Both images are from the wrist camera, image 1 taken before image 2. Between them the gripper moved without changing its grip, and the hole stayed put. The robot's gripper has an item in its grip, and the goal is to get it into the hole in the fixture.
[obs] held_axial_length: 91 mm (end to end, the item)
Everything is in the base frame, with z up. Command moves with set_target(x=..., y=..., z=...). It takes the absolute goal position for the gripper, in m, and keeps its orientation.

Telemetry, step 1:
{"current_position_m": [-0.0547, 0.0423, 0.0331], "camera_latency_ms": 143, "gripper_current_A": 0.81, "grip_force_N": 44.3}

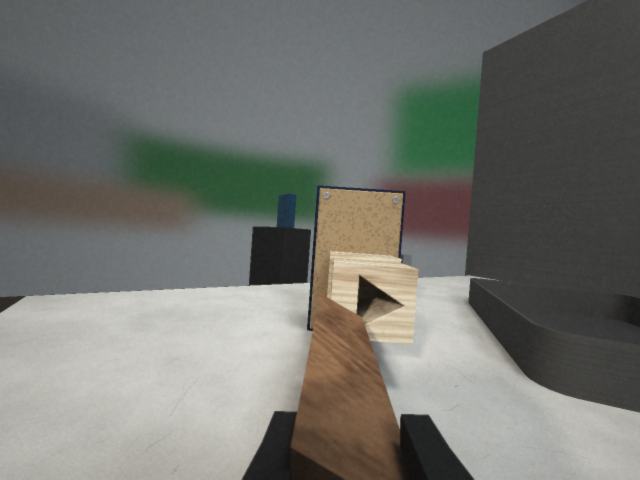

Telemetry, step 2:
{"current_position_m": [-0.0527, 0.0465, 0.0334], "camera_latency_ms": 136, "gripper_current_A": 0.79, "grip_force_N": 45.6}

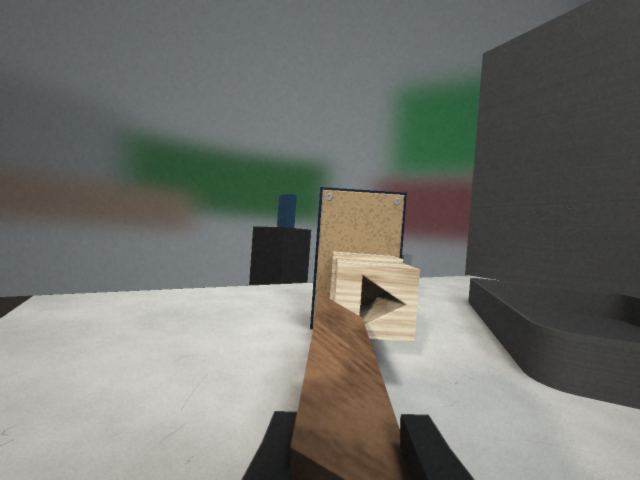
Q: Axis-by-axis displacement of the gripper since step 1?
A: [0.0020, 0.0042, 0.0003]

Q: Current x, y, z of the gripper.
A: [-0.0527, 0.0465, 0.0334]
